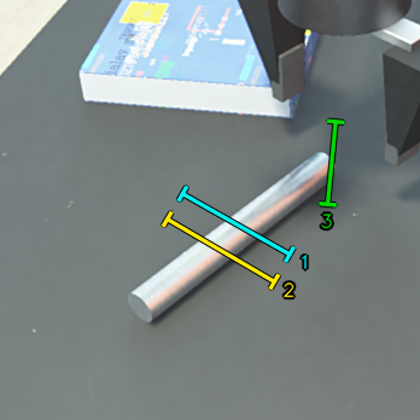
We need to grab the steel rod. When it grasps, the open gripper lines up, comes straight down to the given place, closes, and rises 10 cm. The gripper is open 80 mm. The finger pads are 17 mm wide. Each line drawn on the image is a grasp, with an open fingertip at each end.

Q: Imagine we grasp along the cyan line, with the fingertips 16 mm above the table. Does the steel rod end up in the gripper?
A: No
